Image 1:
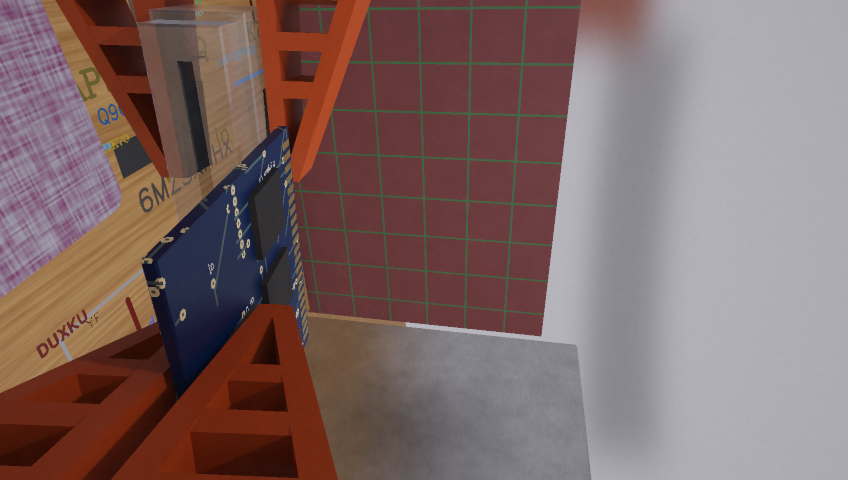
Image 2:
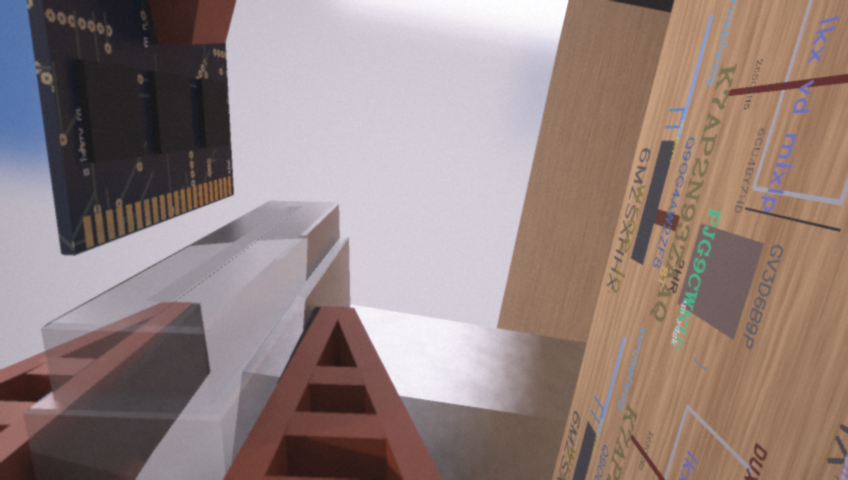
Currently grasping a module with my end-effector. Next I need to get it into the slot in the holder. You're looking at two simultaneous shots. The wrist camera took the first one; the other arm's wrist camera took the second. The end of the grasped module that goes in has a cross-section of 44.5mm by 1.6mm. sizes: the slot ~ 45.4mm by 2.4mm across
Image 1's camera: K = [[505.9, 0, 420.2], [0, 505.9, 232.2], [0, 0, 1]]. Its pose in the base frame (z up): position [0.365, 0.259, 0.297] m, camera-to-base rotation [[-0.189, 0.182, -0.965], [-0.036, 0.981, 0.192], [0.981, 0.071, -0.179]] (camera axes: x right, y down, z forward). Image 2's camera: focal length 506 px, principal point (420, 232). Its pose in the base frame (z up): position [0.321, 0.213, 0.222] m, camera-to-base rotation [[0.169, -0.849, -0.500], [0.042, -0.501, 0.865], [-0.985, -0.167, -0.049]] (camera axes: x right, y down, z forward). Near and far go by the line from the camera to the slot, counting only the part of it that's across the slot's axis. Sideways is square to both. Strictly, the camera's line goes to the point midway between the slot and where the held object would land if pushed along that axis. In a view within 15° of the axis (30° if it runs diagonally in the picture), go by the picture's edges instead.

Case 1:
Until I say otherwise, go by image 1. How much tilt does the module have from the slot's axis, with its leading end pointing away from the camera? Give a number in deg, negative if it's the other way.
-1

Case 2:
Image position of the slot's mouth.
(207, 191)

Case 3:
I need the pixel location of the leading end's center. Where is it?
(295, 241)

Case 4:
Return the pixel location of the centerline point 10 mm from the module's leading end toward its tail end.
(280, 270)

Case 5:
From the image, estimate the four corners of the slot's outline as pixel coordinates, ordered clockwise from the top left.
(176, 61), (191, 61), (232, 296), (220, 295)

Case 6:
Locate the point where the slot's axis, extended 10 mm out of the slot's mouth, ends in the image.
(182, 215)

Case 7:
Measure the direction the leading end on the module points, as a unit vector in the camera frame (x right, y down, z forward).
[0.05, -0.47, 0.88]

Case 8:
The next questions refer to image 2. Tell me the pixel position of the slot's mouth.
(248, 238)

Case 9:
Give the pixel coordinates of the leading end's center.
(171, 217)

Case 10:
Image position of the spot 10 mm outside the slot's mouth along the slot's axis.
(243, 164)

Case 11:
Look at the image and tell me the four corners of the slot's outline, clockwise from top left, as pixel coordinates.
(144, 300), (288, 206), (302, 206), (171, 301)

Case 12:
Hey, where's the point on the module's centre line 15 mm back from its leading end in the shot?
(163, 117)

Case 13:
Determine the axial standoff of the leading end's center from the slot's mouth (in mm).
0.6

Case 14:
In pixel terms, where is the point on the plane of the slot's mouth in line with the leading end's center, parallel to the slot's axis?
(172, 220)

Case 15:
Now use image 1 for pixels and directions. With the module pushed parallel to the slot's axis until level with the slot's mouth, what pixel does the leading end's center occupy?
(296, 240)

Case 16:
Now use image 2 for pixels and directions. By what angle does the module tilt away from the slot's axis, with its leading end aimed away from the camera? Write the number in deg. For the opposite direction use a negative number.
-1
